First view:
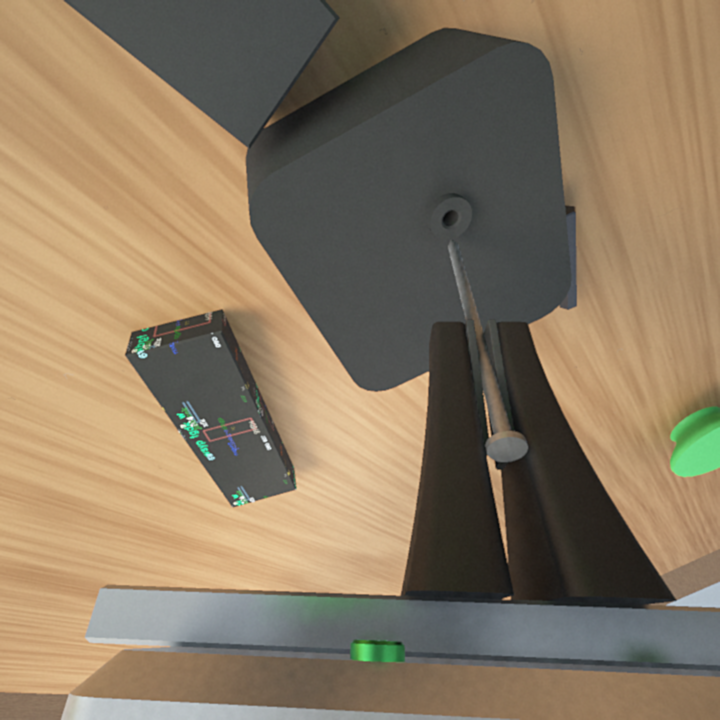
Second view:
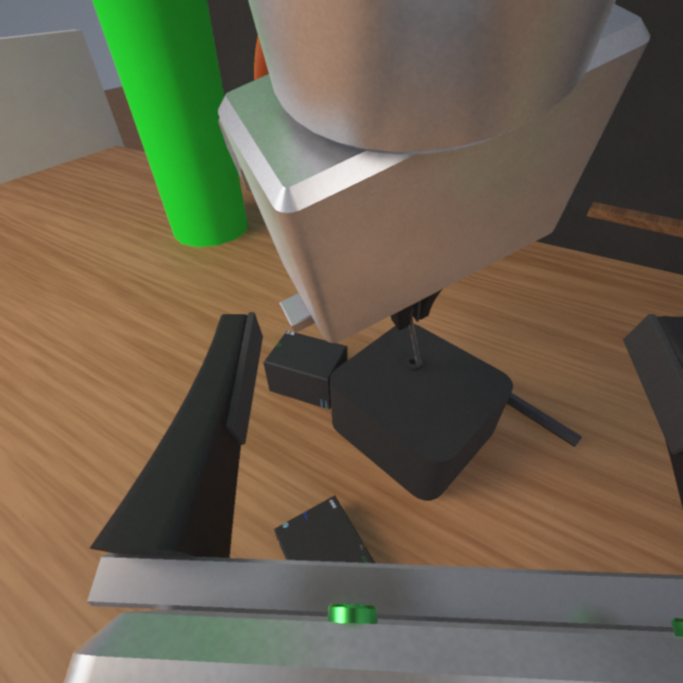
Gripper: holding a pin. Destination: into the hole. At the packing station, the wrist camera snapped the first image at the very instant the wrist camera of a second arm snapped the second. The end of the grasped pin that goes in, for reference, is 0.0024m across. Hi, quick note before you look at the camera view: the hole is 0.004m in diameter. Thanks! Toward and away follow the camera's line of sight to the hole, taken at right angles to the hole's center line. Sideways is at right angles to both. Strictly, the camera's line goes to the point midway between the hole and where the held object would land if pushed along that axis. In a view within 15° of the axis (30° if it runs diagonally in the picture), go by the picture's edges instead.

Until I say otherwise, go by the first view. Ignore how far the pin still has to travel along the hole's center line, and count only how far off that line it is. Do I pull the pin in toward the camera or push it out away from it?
Pull it in toward the camera, 4.3 mm.

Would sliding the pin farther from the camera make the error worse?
Yes

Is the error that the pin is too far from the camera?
Yes

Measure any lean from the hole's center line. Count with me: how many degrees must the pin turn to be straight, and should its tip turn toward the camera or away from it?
11 degrees, toward the camera.

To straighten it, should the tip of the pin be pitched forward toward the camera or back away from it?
The tip should be pitched forward toward the camera.

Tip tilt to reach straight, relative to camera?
11° toward the camera.

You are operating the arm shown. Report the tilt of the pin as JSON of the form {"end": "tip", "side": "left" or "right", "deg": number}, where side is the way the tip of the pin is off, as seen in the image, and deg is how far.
{"end": "tip", "side": "right", "deg": 10}

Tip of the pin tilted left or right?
Right

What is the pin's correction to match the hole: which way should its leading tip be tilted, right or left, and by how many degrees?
Left, 10 degrees

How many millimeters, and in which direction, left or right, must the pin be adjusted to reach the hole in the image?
3.1 mm, right

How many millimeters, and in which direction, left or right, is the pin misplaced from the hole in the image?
3.1 mm, left
